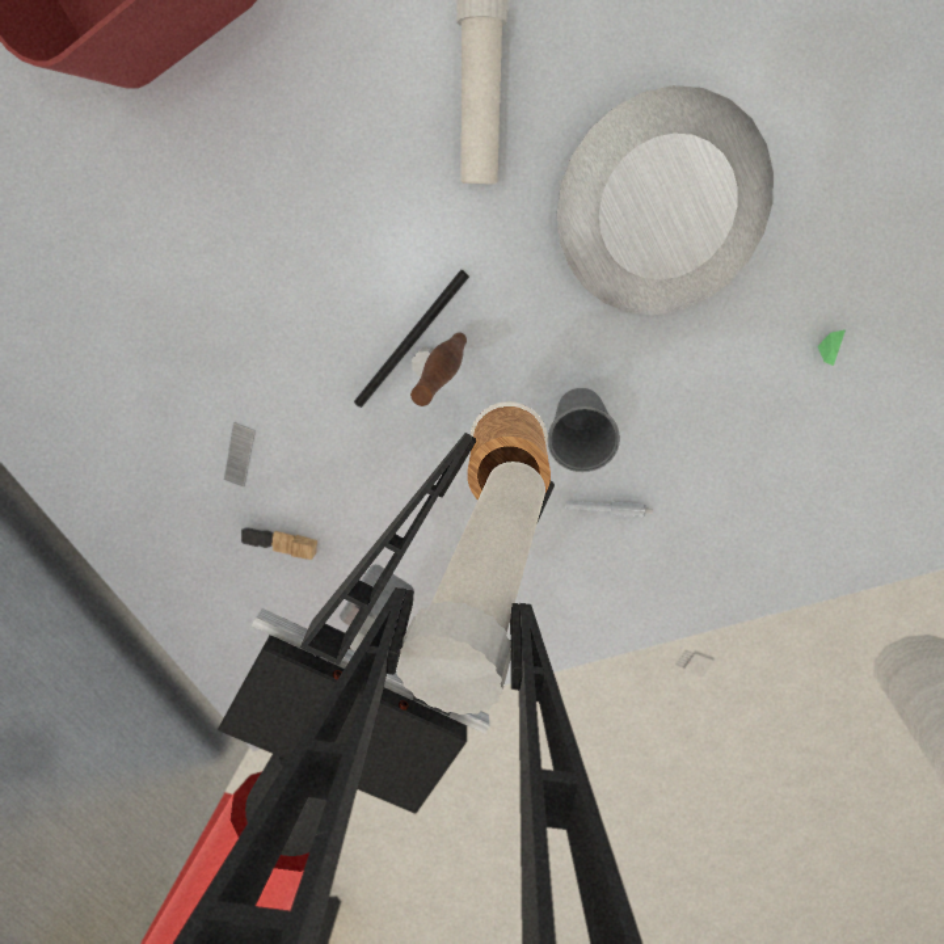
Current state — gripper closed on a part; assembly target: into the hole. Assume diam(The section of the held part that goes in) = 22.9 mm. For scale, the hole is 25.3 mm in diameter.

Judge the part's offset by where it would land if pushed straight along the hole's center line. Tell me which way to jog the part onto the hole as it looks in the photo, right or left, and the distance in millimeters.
Left, 3.0 millimeters

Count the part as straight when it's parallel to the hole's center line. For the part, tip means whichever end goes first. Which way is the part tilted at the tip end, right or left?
Right

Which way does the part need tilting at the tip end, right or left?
Left

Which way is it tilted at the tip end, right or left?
right

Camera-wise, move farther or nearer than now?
Nearer

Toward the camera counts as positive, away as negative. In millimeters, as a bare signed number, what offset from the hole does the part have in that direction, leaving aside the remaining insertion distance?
-1.1

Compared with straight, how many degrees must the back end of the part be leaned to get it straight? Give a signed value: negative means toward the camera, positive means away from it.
-8°

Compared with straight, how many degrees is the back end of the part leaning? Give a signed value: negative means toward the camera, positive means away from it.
+8°

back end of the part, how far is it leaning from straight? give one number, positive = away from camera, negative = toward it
+8°
